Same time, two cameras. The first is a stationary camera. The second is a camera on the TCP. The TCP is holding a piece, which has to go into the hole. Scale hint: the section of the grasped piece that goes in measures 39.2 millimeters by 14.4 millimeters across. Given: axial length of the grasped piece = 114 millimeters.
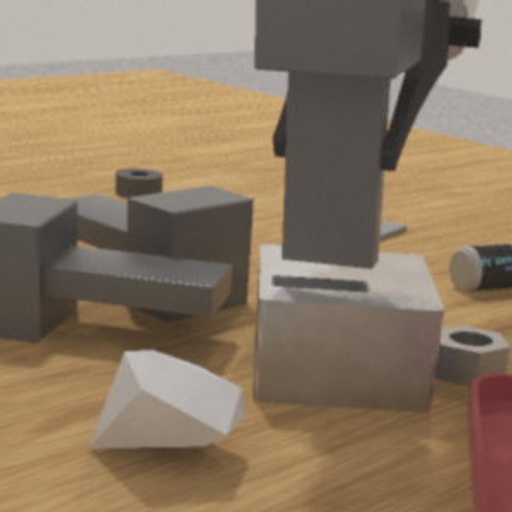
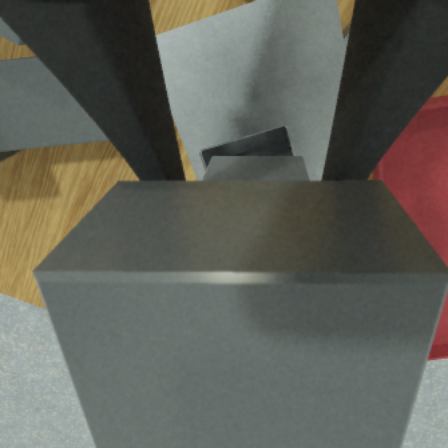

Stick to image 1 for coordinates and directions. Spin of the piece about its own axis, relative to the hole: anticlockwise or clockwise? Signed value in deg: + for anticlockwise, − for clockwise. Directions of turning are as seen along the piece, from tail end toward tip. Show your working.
Across its tip, its midline runs from [285, 255] to [375, 264]
Matched to the hole, that would run from [283, 258] to [376, 261]
So it's rolled about 16° clockwise
Answer: -16
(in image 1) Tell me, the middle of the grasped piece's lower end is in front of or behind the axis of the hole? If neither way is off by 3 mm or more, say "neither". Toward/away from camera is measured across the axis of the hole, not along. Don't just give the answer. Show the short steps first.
Image 1: tip at [330, 260], hole at [320, 283]
Image 2: tip at [257, 172], hole at [247, 155]
Let g be the gap along the axis, d the offset away from image 1's camera, and s the offset to the right in image 1
s ≈ 3.2 mm
In image 1 it looks 10.2 mm out along the axis: 0.96 g + 0.29 d = 10.2
In image 2 it looks 7.2 mm out along the axis: 0.29 g - 0.93 d - 0.24 s = 7.2
Solving: g = 12.1 mm, d = -4.8 mm
Answer: In front
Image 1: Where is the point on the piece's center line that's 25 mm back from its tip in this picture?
[333, 201]
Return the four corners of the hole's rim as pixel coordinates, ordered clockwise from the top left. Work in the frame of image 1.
[273, 275], [365, 281], [367, 292], [273, 285]
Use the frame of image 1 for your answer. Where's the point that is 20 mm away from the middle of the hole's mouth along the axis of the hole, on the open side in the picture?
[324, 238]
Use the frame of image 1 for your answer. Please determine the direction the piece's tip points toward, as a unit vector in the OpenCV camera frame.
[-0.03, 0.91, 0.42]
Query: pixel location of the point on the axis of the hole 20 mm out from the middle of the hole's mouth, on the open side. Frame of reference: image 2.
[247, 169]
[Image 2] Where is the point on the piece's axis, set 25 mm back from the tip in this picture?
[256, 195]
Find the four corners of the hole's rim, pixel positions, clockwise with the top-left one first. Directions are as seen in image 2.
[200, 151], [286, 126], [294, 158], [211, 182]
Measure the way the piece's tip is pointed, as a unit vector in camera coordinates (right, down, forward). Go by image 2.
[0.03, -0.47, 0.88]
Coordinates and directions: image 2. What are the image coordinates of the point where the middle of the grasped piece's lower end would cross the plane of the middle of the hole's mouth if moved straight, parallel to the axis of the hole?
[256, 163]
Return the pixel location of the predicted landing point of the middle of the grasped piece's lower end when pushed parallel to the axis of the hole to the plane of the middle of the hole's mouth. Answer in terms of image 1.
[327, 287]
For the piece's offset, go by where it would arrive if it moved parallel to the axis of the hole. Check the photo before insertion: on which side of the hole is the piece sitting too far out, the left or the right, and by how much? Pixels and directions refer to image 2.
The right, 4.2 mm
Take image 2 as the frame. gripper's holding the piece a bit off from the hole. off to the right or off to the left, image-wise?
to the right
